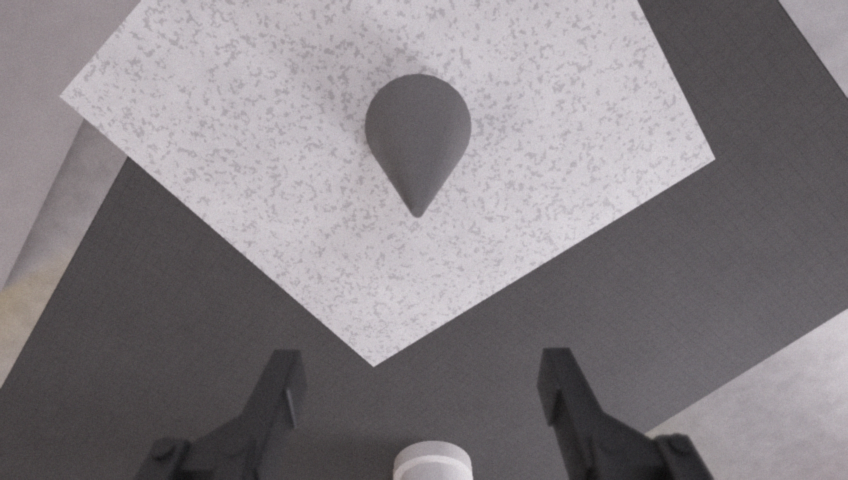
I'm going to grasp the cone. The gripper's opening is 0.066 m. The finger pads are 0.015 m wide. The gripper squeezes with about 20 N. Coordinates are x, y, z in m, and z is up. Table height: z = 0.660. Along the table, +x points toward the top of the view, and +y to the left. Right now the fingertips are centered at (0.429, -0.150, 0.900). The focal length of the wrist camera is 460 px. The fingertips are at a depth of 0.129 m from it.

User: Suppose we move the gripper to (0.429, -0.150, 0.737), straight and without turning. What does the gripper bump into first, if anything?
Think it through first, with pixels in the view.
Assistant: Path of the gripper's tip: (422, 368) to (420, 163)
Height above the table: 0.240 m to 0.077 m
Nothing is in the way.
Answer: Nothing
